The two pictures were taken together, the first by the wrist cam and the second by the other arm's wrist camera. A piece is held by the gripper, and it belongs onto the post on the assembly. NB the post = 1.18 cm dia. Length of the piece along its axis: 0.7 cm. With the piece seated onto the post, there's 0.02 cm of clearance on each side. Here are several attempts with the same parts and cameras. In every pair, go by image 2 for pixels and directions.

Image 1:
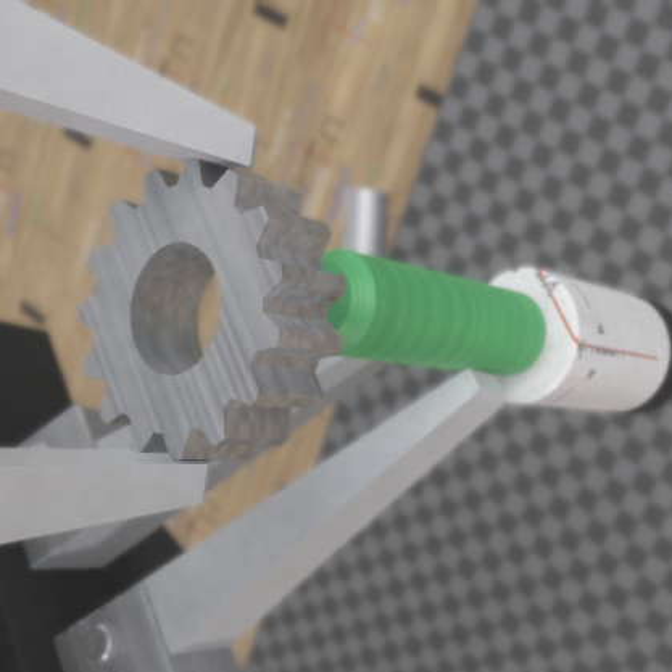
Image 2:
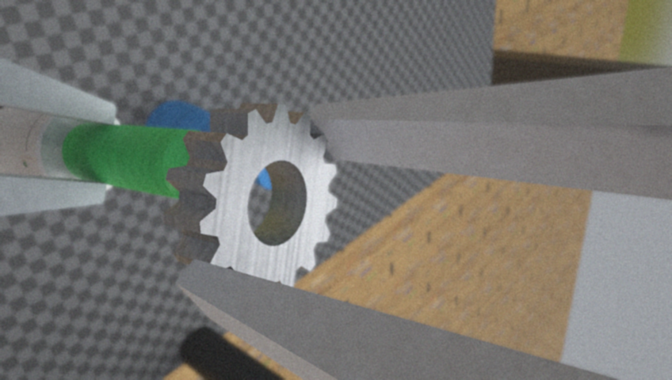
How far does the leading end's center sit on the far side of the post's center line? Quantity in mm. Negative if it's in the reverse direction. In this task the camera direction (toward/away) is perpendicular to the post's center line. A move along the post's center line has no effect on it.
-1
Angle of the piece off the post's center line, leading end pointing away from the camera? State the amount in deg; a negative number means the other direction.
0.0
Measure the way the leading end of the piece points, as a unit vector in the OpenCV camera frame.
[-0.81, -0.12, 0.58]

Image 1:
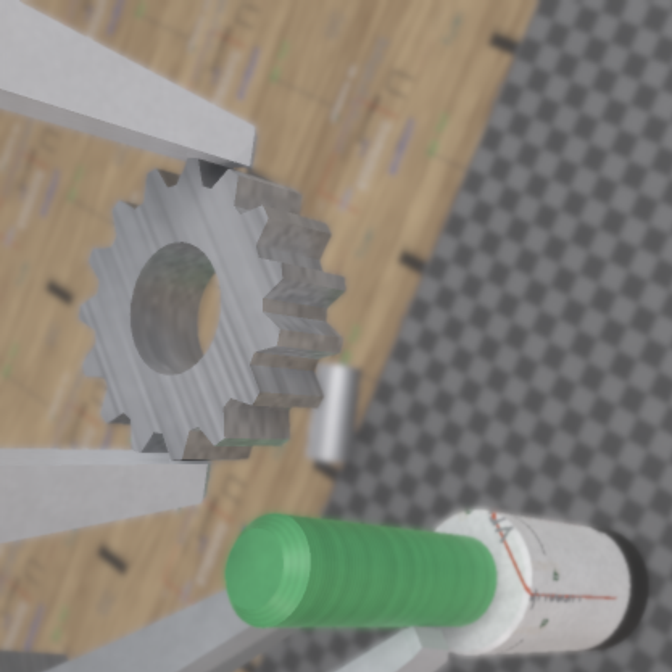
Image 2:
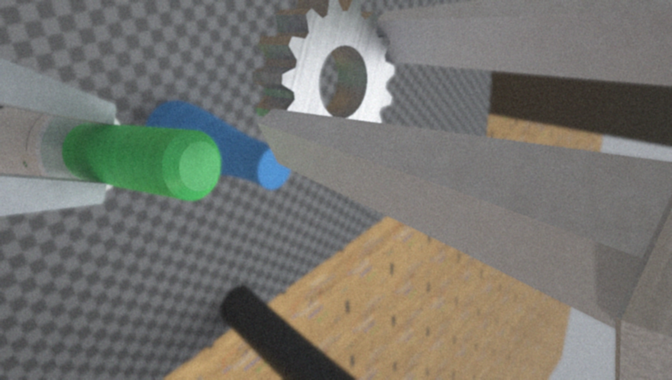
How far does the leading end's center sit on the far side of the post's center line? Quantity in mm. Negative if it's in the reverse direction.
18
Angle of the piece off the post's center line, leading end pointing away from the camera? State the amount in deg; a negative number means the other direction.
6.4
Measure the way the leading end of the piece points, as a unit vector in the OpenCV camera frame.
[-0.73, -0.22, 0.65]

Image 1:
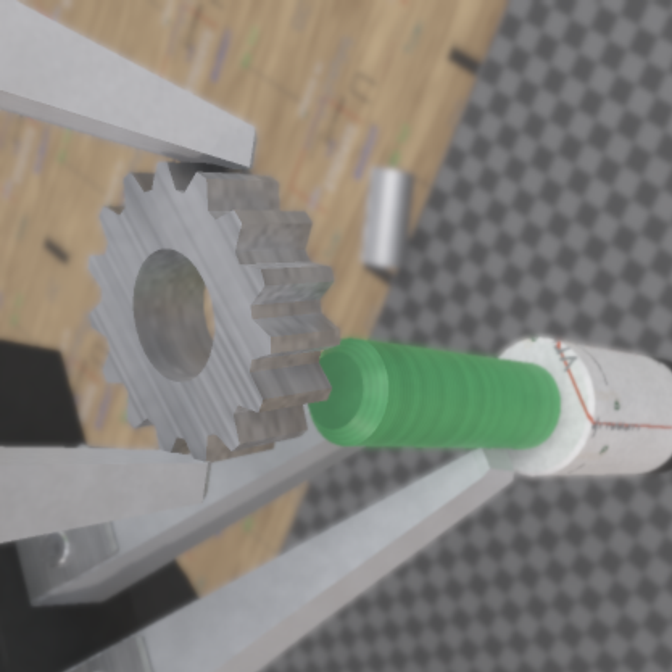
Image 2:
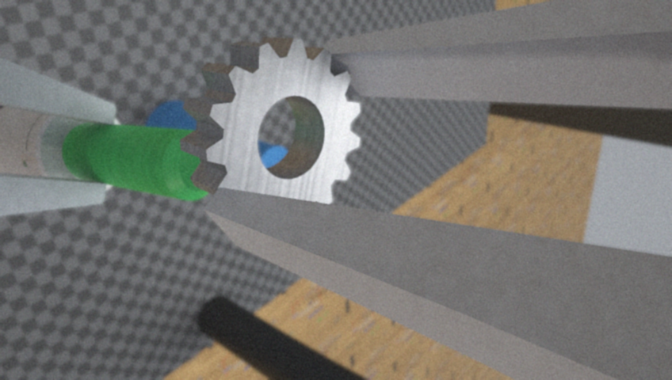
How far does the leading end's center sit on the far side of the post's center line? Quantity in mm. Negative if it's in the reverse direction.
3
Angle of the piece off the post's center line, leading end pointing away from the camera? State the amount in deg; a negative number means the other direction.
9.9
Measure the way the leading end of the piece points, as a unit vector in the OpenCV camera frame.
[-0.68, -0.24, 0.70]
